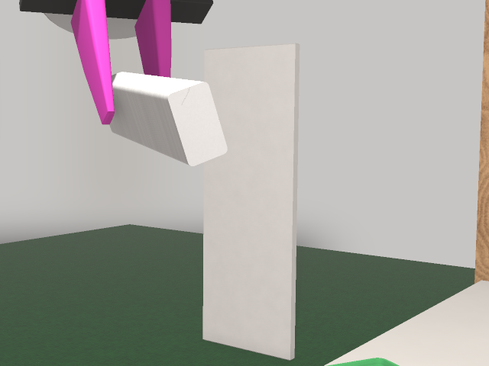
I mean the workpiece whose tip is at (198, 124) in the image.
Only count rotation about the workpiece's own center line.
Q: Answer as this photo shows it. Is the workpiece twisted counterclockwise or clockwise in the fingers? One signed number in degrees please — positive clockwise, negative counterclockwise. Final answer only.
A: -20

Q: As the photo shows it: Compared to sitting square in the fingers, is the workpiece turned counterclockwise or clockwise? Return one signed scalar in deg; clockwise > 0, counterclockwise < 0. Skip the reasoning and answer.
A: -20

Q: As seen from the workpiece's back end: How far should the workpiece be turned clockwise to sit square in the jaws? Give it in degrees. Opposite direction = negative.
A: -20

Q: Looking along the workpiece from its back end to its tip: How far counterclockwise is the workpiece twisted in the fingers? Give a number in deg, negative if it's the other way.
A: -20
